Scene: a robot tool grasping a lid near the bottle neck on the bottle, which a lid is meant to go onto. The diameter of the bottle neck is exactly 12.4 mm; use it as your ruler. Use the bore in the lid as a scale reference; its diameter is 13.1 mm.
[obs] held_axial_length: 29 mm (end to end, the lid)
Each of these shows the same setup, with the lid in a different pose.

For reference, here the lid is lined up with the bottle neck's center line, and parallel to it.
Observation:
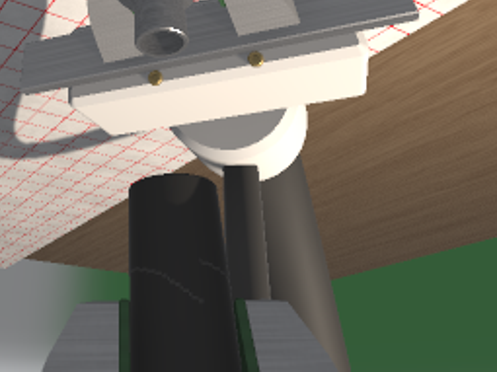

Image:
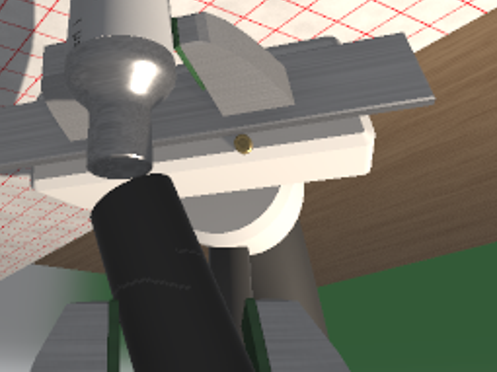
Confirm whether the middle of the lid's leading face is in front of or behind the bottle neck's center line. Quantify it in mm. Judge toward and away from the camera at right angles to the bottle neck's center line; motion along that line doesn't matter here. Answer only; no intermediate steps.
Behind, 3 mm
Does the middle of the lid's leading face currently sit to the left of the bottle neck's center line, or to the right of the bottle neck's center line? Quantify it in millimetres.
Right, 2 mm
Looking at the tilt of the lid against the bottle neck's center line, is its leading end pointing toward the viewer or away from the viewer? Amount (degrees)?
Away, 5.5°
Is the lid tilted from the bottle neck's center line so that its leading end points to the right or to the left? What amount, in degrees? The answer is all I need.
Left, 20.6°
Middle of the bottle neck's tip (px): (119, 168)

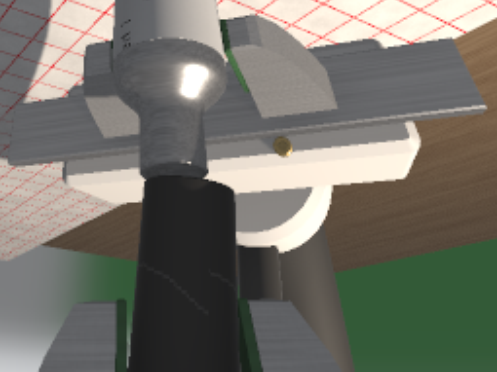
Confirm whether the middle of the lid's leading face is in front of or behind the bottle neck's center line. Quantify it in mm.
Behind, 1 mm
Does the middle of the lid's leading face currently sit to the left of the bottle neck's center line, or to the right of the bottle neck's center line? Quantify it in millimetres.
Right, 3 mm
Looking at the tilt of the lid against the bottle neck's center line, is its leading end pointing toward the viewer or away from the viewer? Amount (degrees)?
Toward, 4.8°
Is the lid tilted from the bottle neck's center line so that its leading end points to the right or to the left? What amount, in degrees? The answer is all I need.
Right, 6.5°
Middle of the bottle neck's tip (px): (173, 174)

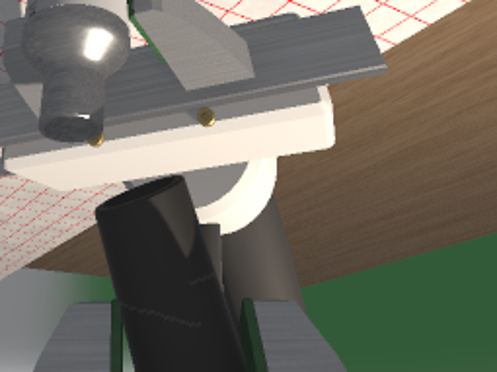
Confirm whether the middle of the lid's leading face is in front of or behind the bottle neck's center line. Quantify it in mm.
In front, 3 mm
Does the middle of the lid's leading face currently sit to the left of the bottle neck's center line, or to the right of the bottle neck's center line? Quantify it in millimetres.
Right, 12 mm
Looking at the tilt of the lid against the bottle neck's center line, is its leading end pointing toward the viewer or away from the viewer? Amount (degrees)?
Toward, 23.0°
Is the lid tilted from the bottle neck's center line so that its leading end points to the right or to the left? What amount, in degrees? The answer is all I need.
Left, 17.6°
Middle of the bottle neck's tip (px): (71, 129)

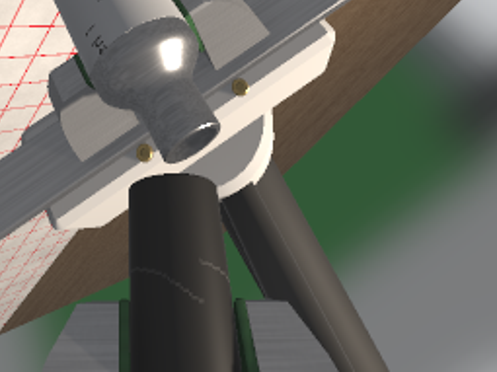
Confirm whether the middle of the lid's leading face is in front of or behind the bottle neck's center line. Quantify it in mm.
Behind, 3 mm
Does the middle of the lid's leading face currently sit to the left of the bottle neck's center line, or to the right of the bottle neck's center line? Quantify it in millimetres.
Left, 7 mm
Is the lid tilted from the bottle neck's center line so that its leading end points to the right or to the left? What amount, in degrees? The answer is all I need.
Right, 25.0°
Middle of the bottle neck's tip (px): (193, 144)

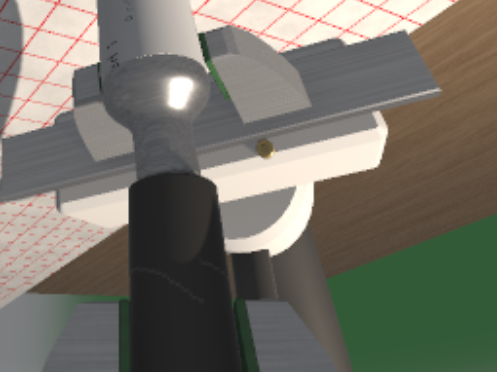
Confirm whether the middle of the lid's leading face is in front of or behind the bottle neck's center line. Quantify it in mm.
In front, 4 mm
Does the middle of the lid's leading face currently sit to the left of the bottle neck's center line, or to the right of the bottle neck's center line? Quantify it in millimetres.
0 mm
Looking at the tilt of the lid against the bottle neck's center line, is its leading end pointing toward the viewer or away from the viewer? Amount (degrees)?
Toward, 0.8°
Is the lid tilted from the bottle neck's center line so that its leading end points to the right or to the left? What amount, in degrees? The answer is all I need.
Right, 5.1°
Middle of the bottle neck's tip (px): (169, 183)

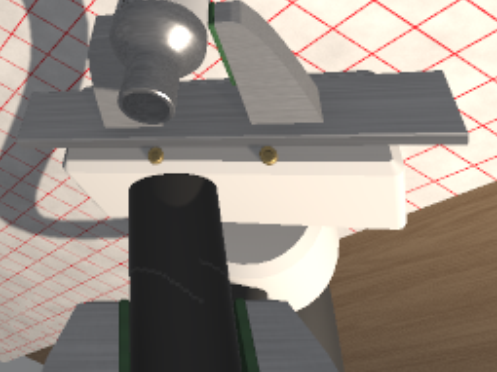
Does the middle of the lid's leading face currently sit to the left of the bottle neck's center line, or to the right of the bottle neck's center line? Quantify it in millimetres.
Right, 7 mm
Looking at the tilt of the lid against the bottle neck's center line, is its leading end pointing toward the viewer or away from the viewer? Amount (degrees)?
Toward, 8.7°
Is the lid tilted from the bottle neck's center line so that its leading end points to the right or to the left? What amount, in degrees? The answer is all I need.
Left, 11.8°
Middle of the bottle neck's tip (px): (145, 107)

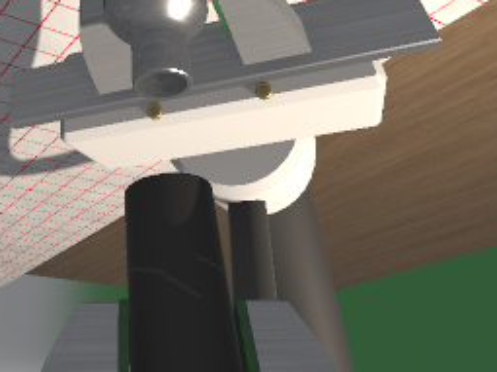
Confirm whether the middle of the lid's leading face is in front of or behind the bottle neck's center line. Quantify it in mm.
Behind, 5 mm
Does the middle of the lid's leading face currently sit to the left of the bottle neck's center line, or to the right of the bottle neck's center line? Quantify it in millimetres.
Left, 1 mm
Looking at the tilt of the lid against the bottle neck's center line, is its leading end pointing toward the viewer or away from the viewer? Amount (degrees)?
Away, 1.8°
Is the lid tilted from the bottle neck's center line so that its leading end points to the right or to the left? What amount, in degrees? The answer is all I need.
Left, 1.4°
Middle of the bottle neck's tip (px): (162, 85)
